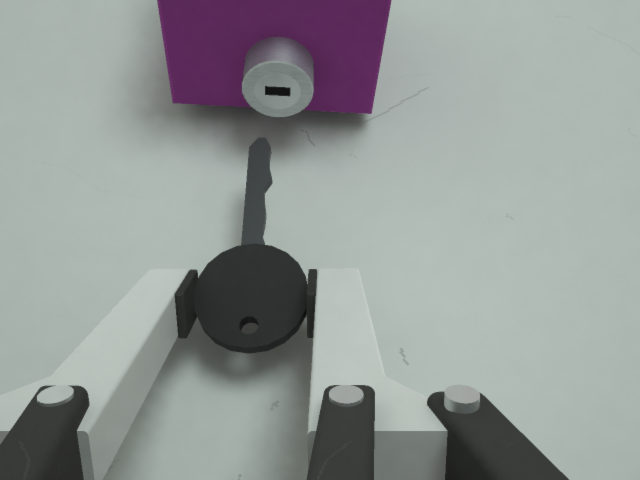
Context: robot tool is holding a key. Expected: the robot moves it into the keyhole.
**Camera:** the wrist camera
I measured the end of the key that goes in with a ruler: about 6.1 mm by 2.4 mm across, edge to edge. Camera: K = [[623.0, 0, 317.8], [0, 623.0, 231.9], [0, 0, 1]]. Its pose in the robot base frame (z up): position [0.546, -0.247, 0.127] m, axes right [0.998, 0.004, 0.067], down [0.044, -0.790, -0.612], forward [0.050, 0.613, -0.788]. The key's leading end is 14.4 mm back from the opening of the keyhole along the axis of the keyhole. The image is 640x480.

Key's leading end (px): [262, 140]
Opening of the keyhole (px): [277, 91]
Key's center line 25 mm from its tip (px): [256, 224]
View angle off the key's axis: 50°
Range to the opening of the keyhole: 16.7 cm
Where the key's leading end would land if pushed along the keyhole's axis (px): [265, 102]
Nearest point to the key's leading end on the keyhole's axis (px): [275, 129]
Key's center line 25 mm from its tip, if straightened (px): [256, 217]
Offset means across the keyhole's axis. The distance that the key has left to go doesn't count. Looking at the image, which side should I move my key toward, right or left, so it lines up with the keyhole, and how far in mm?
Right, 2.9 mm
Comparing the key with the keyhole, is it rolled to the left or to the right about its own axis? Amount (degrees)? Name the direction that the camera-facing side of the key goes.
Left, 5°
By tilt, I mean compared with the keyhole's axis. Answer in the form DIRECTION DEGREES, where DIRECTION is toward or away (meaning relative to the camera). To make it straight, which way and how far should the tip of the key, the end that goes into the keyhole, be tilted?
away 6
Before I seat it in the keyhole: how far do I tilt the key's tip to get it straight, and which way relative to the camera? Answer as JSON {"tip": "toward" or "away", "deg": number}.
{"tip": "away", "deg": 6}
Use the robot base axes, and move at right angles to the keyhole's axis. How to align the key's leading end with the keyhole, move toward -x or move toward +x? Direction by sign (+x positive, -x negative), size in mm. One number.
+3.1
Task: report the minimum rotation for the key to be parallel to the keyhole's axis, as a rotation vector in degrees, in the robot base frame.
[-6, 0, 0]
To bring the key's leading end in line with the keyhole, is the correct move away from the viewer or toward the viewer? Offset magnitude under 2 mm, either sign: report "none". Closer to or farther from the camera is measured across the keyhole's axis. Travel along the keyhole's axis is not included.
Toward
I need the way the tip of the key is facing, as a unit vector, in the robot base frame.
[-0.01, 0.99, 0.11]
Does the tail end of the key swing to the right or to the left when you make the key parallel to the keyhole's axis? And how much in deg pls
Left, 1°
